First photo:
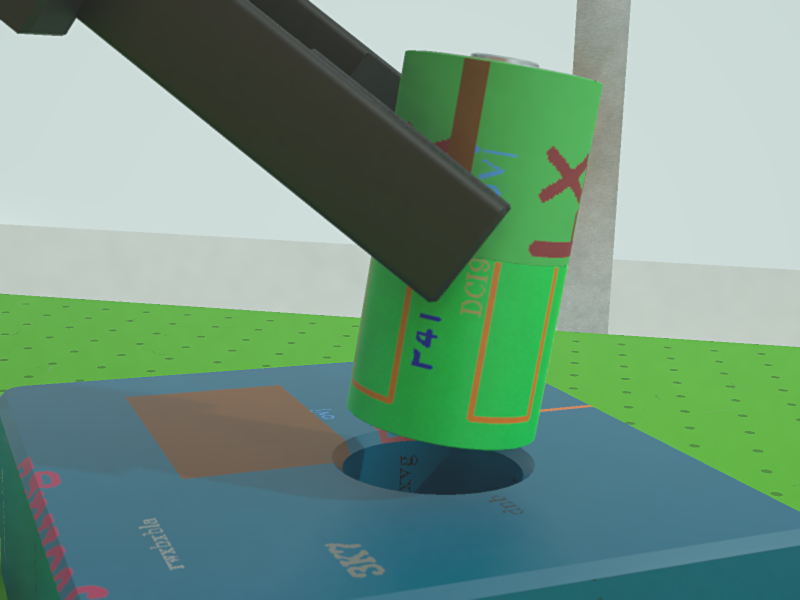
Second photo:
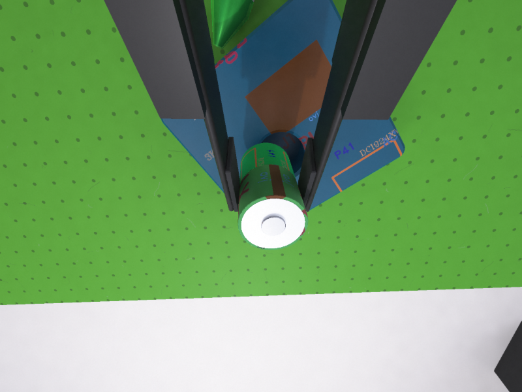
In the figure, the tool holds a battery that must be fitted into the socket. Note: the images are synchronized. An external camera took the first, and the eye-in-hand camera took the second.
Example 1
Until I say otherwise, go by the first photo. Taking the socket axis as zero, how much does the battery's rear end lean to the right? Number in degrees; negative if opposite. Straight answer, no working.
8
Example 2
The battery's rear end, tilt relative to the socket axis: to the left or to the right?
right
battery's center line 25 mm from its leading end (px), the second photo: (267, 185)
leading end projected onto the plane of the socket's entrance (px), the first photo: (437, 480)
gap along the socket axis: 10.8 mm
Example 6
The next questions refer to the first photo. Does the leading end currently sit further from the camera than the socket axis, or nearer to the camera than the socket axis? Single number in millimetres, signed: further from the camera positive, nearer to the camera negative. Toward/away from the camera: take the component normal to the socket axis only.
-11.5
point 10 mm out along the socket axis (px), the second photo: (282, 161)
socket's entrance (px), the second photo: (281, 156)
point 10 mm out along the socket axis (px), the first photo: (435, 406)
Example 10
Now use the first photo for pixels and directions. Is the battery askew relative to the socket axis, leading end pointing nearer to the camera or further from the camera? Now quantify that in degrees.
2° nearer
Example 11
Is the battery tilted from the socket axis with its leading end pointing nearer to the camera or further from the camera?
nearer
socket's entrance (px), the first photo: (433, 458)
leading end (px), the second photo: (265, 166)
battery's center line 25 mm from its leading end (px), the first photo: (465, 279)
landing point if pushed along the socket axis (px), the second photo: (265, 160)
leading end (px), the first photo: (440, 420)
